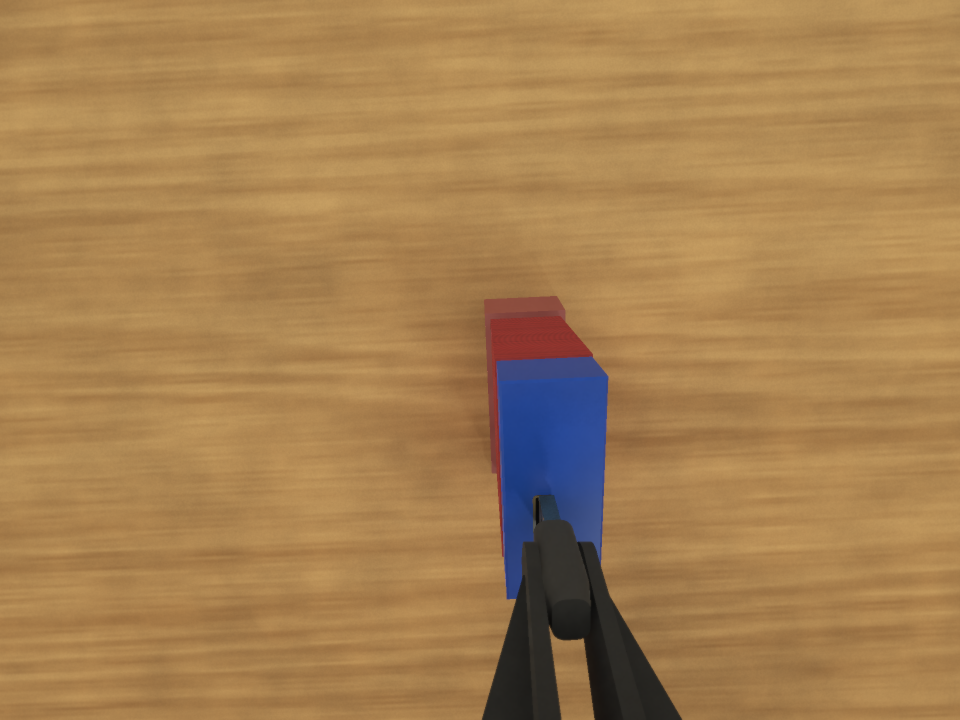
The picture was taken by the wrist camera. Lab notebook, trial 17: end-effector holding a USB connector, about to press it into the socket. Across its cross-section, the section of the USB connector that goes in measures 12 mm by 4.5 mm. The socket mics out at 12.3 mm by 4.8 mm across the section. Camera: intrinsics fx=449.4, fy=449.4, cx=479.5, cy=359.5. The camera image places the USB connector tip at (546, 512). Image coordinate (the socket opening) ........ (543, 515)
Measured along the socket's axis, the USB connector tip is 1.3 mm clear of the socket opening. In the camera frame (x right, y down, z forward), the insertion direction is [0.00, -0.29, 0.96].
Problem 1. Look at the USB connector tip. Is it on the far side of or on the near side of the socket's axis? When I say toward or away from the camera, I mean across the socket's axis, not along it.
Near side

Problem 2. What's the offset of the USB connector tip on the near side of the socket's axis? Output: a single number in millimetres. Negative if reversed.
1.6

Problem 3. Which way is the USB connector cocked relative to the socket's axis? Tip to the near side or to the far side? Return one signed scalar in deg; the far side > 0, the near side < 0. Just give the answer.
0

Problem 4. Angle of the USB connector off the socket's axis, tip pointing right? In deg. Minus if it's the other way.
0

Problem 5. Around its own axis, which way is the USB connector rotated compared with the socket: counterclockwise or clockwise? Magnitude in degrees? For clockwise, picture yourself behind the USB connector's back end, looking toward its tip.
1 degree counterclockwise

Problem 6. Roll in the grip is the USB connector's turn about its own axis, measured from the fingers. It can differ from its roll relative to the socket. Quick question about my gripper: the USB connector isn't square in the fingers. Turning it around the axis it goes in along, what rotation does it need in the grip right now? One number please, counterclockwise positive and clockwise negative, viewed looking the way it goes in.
-3°

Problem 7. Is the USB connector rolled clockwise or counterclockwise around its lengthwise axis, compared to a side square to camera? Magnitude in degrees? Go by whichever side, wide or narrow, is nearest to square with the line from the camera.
10 degrees clockwise
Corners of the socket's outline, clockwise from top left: (535, 497), (552, 497), (552, 532), (535, 533)
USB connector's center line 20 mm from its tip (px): (558, 562)
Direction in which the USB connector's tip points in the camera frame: [0.00, -0.29, 0.96]
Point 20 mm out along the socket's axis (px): (554, 565)
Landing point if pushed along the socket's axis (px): (546, 510)
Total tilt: 0 degrees
